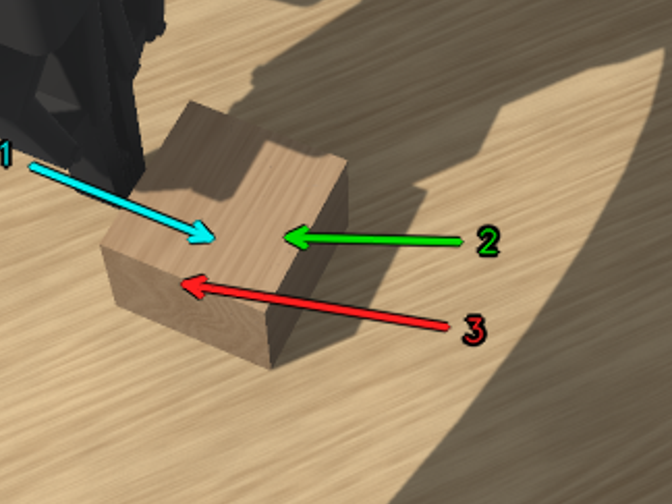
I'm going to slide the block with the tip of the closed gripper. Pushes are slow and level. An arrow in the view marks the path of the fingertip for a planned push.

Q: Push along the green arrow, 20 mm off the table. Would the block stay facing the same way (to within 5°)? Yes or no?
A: Yes
